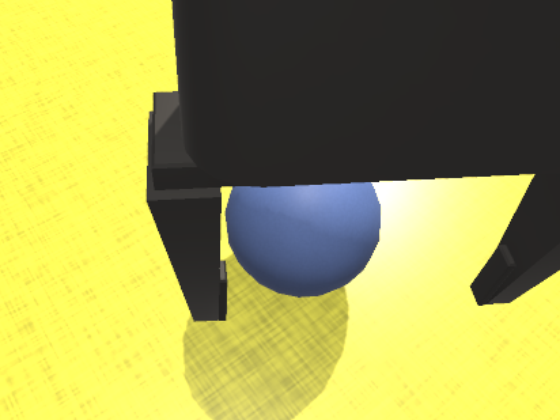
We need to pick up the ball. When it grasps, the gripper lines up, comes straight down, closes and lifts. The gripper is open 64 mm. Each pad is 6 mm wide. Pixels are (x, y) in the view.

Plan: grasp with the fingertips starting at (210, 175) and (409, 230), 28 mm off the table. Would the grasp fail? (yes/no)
no
